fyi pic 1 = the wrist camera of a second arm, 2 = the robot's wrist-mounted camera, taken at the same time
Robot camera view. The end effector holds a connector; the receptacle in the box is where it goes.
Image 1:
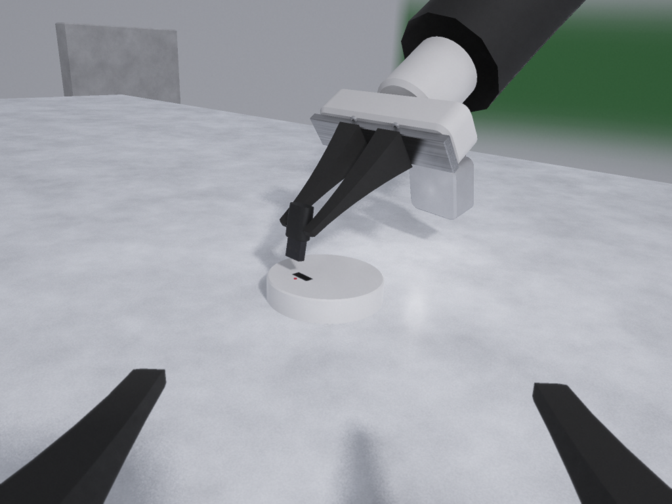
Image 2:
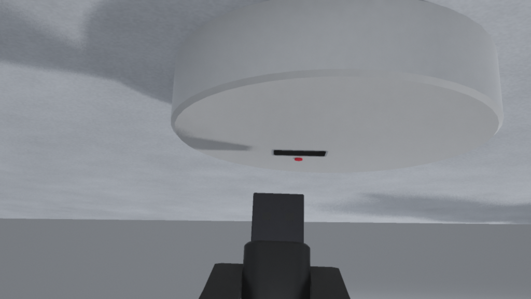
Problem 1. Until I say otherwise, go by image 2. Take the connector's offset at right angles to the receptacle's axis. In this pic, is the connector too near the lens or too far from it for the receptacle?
Too far

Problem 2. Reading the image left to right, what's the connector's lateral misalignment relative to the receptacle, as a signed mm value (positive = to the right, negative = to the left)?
-4.8 mm

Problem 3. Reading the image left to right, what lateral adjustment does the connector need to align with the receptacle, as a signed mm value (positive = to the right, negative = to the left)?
+4.8 mm

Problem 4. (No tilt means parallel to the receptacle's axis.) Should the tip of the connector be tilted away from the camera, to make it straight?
No
